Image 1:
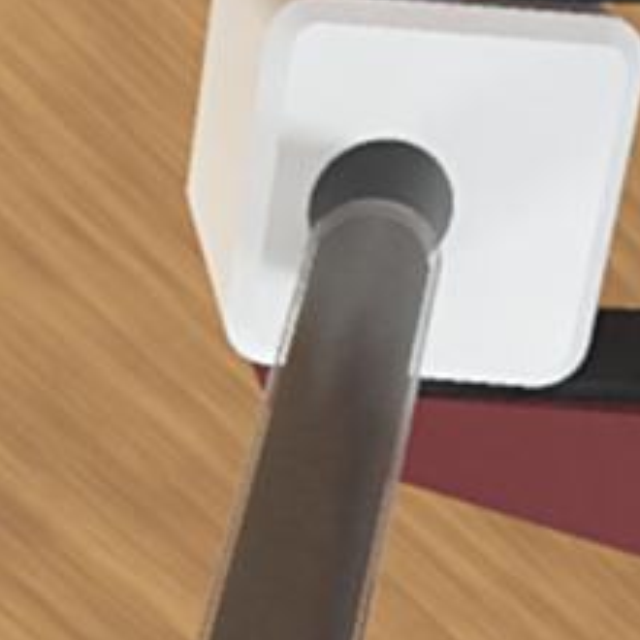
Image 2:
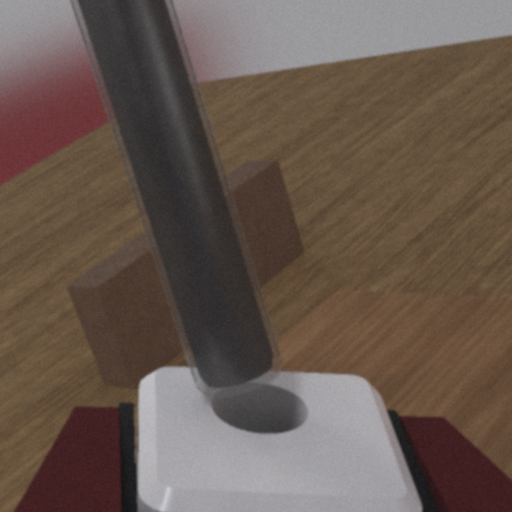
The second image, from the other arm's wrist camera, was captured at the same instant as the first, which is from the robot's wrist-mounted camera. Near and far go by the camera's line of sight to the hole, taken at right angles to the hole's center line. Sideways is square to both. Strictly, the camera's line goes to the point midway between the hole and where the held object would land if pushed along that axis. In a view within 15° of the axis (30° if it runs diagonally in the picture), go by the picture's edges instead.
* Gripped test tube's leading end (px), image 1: [375, 249]
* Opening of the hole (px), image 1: [380, 209]
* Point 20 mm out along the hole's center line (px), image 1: [435, 306]
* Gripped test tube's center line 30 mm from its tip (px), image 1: [297, 572]
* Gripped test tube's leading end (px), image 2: [241, 381]
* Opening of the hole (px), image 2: [259, 407]
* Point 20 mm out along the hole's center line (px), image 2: [283, 212]
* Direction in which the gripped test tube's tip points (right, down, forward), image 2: [0.32, 0.92, 0.23]
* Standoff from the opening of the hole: 0.3 cm
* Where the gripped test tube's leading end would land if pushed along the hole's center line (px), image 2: [238, 404]
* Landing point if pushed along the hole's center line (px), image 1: [369, 238]
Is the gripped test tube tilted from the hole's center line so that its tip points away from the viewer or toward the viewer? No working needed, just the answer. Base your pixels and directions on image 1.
Toward
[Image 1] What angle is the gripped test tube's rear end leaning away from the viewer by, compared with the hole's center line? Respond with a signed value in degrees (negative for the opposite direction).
+10
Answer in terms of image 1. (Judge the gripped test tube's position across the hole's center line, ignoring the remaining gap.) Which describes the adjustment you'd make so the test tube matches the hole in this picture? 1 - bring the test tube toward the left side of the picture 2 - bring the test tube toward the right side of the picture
2
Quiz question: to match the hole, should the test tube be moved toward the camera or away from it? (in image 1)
Toward it
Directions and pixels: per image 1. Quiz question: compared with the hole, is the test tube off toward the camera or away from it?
Away from it
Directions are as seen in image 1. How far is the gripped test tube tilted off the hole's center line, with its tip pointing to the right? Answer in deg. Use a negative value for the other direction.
+23
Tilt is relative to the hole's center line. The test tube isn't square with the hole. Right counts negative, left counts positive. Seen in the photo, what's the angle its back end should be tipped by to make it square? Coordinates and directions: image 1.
-23°
